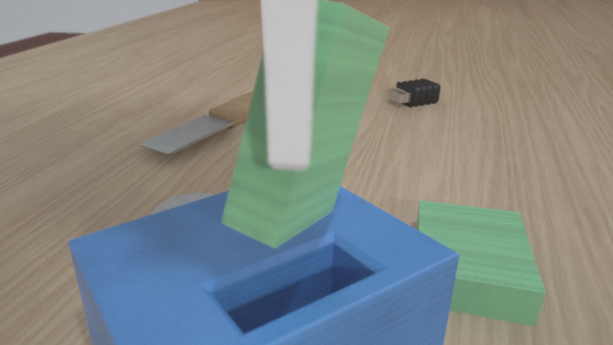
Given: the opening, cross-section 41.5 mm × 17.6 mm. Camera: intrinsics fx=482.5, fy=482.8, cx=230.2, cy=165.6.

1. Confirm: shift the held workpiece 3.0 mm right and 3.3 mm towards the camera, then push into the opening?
No. Tilt the held workpiece's top 15 degrees left and 11 degrees towards the camera, pivoting on its lower end. Twist it 29 degrees clockwise, as seen from its top. Then make that move, and guide it straight in.
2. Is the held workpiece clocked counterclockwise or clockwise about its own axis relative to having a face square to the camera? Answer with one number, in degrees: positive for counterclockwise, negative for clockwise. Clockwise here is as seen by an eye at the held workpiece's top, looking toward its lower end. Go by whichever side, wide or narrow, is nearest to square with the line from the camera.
-19
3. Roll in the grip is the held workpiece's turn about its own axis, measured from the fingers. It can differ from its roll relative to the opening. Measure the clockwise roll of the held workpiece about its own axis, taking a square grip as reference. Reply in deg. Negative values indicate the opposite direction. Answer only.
+21
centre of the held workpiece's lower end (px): (282, 216)
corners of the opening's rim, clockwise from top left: (209, 286), (333, 236), (376, 267), (243, 327)
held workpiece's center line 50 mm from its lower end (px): (338, 18)
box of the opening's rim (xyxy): [209, 236, 376, 327]
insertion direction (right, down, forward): [0.05, 0.90, 0.43]
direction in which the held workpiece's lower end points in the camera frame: [-0.23, 0.93, 0.27]
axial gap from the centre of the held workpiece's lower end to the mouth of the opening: 16.4 mm
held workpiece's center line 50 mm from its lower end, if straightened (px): (280, 15)
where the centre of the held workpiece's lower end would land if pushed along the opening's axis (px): (282, 268)
